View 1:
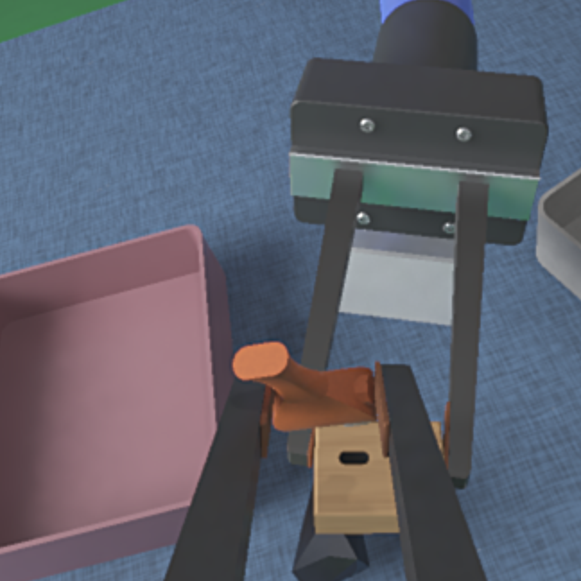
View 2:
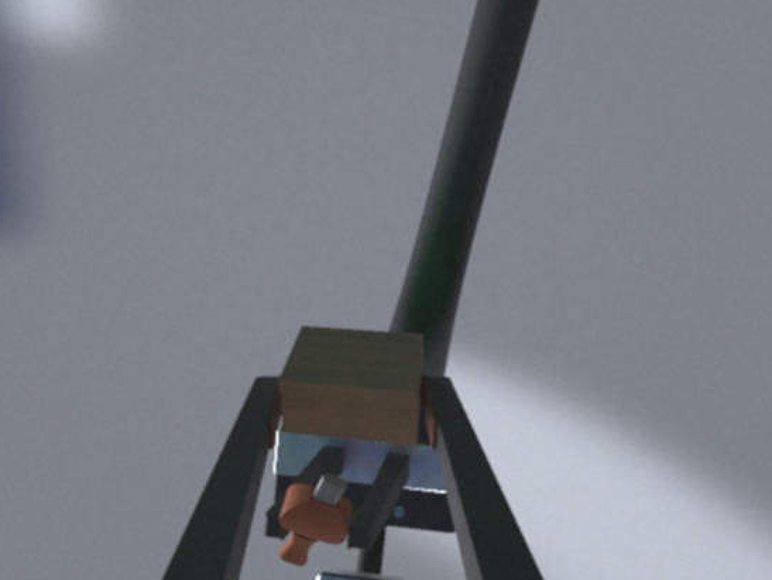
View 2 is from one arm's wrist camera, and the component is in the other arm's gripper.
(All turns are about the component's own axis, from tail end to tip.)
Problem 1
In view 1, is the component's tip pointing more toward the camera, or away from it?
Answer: away
